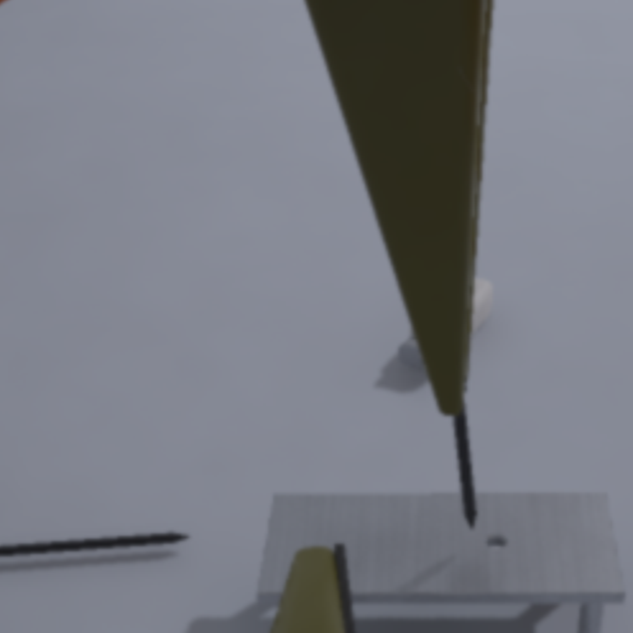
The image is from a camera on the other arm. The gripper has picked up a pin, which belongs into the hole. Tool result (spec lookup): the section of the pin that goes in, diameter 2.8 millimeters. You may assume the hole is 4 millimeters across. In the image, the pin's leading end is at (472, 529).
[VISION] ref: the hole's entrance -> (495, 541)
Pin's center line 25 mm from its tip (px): (461, 434)
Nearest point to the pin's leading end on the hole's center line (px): (496, 526)
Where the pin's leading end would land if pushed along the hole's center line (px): (471, 544)

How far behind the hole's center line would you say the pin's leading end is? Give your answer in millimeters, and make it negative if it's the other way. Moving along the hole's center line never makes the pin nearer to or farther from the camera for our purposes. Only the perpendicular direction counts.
-1.2

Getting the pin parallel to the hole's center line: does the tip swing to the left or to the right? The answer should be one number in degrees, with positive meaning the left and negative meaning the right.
+6

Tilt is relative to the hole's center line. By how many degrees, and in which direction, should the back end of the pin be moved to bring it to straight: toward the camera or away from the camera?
4°, away from the camera

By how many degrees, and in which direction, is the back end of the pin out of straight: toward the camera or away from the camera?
4°, toward the camera

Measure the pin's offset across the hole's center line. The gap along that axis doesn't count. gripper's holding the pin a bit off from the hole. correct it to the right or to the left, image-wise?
to the right
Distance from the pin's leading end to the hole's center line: 5.3 mm
